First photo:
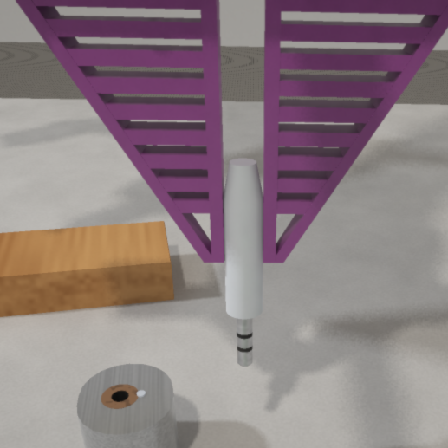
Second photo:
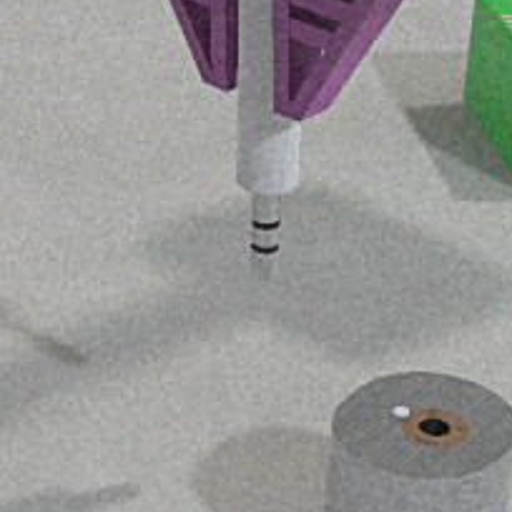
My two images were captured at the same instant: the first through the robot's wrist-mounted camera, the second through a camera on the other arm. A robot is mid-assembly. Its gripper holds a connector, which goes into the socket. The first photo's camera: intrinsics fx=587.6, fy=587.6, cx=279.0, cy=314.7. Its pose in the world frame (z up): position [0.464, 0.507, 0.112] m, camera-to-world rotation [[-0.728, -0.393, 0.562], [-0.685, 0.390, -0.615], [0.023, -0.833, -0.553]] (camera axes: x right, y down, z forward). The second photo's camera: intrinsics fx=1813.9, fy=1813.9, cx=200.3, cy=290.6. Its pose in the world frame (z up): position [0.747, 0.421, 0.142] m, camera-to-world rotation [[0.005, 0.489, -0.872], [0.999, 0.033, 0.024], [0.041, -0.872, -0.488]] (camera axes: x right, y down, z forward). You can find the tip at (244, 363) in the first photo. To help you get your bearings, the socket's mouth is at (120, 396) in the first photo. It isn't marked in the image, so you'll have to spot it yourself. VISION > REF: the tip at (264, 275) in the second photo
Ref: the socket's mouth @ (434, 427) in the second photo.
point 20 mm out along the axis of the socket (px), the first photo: (108, 325)
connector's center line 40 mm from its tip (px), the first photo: (243, 192)
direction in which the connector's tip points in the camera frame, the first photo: [-0.02, 0.86, 0.51]
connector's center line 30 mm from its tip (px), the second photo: (269, 63)
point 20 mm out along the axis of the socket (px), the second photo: (452, 285)
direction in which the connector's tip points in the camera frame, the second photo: [0.00, 0.85, 0.52]
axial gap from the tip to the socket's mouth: 9.4 mm
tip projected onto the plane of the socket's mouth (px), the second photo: (260, 337)
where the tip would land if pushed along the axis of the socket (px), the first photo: (245, 395)
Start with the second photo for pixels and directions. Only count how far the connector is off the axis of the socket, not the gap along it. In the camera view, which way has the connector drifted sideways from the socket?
To the left
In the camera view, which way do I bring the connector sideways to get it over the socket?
To the right
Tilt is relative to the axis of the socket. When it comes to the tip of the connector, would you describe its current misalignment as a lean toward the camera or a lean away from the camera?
Away
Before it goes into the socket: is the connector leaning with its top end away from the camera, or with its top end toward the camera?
toward
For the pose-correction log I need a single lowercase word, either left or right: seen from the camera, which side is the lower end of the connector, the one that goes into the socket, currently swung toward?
right
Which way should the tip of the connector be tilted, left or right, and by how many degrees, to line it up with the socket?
Left, 2 degrees
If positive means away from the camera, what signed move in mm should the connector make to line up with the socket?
-17.6 mm
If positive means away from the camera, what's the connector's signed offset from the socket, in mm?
+17.6 mm
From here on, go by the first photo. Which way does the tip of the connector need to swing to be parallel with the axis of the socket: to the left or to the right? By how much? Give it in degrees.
right, 1°
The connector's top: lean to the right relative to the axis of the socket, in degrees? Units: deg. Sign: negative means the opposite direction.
+1
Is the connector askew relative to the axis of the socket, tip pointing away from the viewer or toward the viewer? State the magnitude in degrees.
toward, 3°
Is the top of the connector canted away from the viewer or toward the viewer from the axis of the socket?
away
